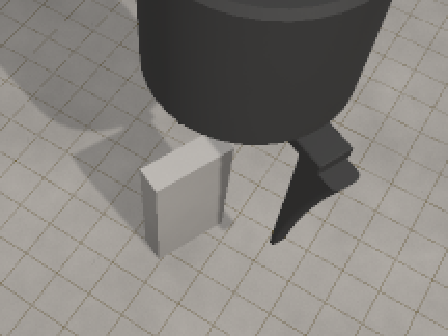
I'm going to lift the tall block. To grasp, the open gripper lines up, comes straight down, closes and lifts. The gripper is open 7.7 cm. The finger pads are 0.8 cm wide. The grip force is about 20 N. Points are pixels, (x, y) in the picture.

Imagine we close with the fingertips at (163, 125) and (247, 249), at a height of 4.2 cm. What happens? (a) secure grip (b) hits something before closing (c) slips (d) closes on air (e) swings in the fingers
a
